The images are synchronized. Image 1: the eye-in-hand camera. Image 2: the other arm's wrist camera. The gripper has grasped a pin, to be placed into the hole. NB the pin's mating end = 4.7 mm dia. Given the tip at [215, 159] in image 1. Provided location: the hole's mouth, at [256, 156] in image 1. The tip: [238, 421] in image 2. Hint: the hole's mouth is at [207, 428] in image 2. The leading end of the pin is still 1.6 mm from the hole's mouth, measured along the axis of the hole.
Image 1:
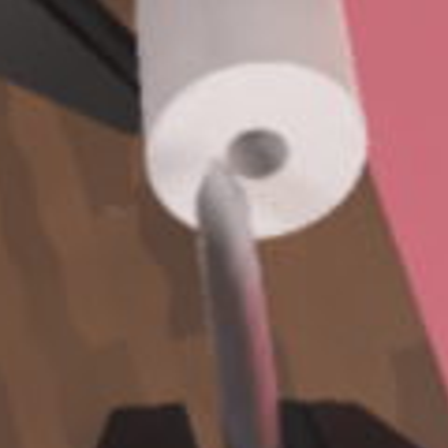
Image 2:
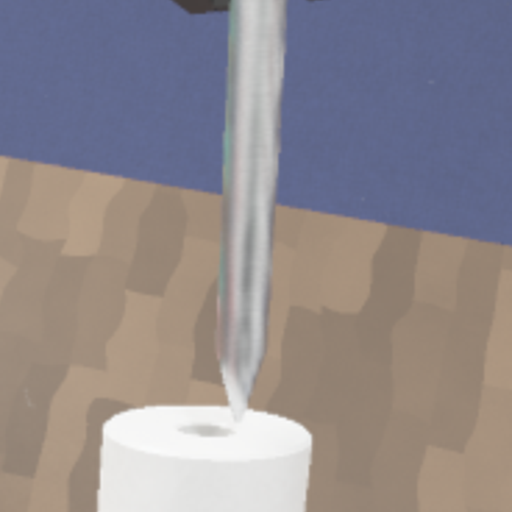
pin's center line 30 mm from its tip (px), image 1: [242, 361]
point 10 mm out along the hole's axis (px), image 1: [265, 225]
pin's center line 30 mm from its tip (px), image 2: [254, 86]
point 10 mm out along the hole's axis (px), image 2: [216, 324]
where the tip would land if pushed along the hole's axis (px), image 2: [236, 437]
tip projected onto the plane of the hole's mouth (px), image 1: [214, 148]
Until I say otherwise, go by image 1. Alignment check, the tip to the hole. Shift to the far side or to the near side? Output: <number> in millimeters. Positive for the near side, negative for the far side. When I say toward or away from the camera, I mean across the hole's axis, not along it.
-1.6
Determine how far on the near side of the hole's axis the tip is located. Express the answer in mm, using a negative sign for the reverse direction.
+1.6
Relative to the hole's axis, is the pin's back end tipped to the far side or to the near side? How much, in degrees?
near side, 5°
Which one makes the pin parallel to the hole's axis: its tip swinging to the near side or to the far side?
near side
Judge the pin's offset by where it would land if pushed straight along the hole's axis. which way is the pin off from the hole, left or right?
left
